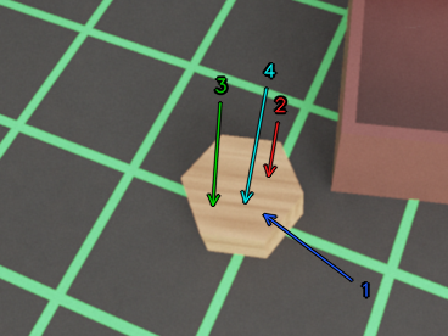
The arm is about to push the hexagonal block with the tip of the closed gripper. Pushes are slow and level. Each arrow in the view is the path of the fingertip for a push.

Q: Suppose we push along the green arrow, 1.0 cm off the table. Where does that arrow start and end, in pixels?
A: From (220, 102) to (212, 204)

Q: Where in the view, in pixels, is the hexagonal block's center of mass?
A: (244, 196)

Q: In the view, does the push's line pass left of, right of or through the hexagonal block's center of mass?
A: Left of it

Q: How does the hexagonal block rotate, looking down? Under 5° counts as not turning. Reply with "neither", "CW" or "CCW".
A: CCW
